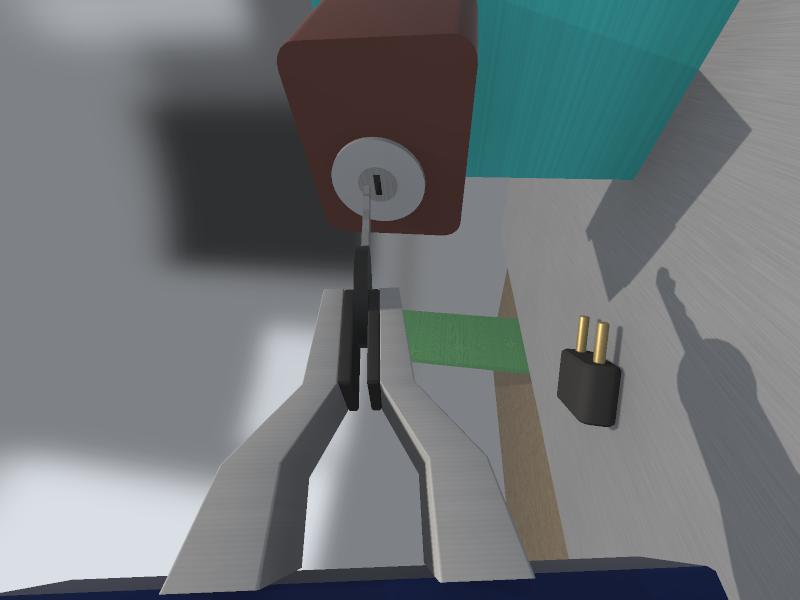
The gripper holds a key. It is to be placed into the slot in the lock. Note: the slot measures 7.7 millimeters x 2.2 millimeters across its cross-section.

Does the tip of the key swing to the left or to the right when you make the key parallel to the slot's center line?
right
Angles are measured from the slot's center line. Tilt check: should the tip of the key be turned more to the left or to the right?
right
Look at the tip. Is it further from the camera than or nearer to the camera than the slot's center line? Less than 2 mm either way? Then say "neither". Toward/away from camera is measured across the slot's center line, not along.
nearer
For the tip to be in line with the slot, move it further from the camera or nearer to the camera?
further
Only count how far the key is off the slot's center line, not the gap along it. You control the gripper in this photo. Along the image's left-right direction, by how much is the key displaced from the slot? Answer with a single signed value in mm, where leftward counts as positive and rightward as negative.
+3 mm
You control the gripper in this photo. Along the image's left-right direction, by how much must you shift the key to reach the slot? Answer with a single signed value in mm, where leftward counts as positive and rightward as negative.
-3 mm
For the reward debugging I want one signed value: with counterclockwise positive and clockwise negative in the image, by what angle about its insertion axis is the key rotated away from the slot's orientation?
-5°
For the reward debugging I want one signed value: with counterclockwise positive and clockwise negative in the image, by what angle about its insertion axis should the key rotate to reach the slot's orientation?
5°
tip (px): [367, 187]
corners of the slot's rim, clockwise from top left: [373, 174], [379, 174], [382, 194], [376, 194]
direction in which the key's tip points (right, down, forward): [-0.03, -0.82, 0.57]
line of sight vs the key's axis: 37°
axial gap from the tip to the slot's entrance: 7 mm
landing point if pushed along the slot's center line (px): [371, 173]
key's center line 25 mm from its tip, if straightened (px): [349, 246]
